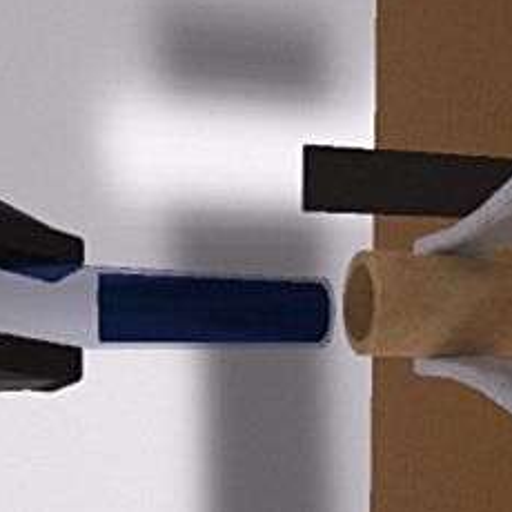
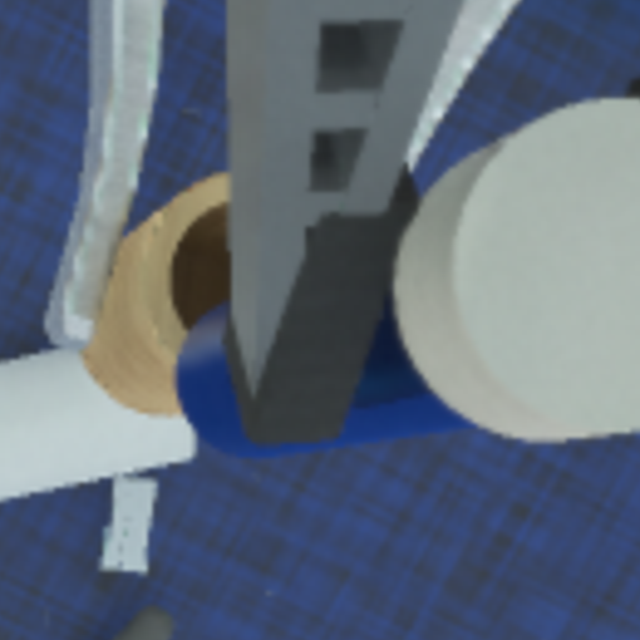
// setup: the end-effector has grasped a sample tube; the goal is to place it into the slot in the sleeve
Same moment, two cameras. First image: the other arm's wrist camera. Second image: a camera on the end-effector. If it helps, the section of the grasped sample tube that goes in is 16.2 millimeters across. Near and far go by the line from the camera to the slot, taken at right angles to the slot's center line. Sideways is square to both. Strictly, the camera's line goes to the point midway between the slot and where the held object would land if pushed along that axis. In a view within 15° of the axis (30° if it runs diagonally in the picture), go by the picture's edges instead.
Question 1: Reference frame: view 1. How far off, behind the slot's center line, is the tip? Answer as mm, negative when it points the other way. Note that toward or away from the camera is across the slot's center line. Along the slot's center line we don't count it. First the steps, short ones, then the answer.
View 1: tip at (325, 312), slot at (359, 303)
View 2: tip at (252, 378), slot at (252, 280)
Let g be the gap along the axis, d the offset away from view 1's camera, and s the offset downward in view 1
s ≈ 2.3 mm
In view 1 it looks 7.6 mm out along the axis: 0.94 g + 0.35 d = 7.6
In view 2 it looks -4.2 mm out along the axis: 0.28 g - 0.69 d + 0.67 s = -4.2
Solving: g = 4.3 mm, d = 10.1 mm
=> +10.1
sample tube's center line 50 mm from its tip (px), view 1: (74, 307)
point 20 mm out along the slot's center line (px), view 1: (266, 300)
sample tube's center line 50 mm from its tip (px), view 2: (424, 325)
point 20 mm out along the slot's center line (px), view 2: (308, 252)
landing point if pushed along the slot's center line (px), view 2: (241, 382)
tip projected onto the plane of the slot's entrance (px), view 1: (343, 313)
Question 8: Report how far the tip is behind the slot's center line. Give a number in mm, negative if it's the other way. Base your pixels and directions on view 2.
-4.9
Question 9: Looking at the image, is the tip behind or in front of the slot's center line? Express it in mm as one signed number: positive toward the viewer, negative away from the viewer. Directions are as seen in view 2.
+4.9
